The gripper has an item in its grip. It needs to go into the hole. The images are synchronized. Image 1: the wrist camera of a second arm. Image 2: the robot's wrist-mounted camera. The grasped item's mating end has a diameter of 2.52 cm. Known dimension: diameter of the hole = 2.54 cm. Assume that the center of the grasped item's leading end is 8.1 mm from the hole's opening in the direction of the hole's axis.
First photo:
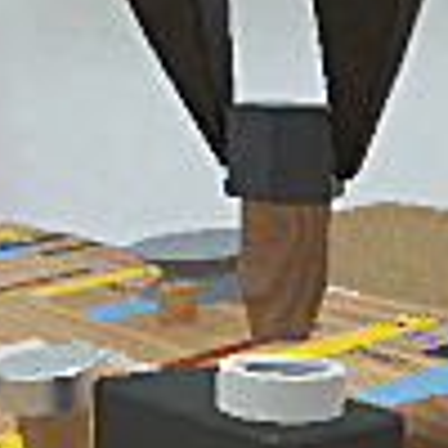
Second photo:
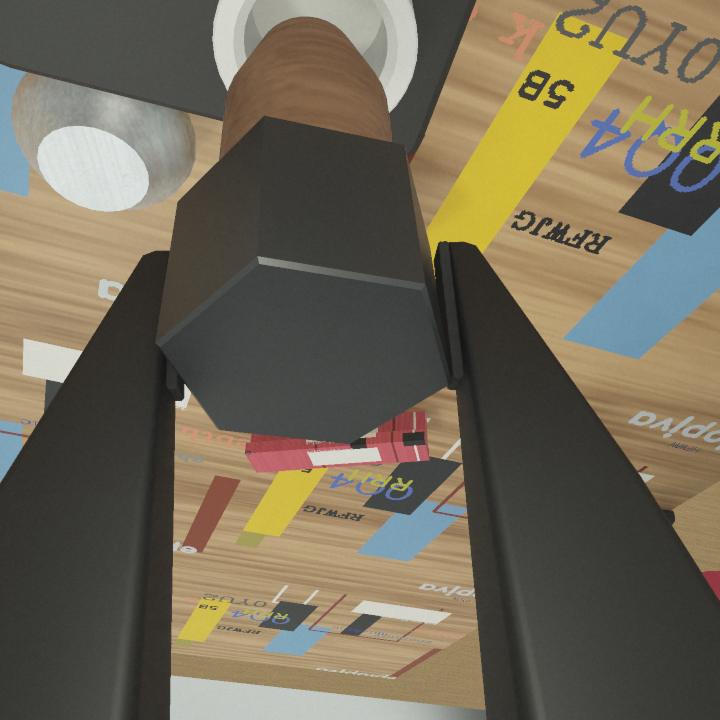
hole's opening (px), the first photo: (282, 365)
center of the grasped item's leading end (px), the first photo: (281, 335)
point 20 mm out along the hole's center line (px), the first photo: (286, 294)
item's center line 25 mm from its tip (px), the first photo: (283, 248)
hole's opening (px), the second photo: (315, 50)
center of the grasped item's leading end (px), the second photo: (306, 66)
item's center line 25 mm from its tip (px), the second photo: (307, 155)
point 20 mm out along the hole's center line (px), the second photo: (313, 104)
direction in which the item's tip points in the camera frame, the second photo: [-0.05, -0.77, 0.64]
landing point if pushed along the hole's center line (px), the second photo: (307, 45)
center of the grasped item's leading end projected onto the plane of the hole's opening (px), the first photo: (279, 364)

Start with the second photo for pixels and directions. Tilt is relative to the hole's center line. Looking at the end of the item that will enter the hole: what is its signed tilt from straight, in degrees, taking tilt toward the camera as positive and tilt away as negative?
5°

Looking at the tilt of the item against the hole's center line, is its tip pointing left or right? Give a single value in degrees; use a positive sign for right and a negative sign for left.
-2

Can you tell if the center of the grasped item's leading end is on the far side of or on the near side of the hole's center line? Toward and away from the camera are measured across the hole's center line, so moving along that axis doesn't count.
near side

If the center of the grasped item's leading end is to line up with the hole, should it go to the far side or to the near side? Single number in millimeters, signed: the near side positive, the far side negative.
-0.8

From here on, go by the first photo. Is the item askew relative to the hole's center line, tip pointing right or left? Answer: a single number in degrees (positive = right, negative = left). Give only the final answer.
1

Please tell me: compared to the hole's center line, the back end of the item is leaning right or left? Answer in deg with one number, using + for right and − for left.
-1
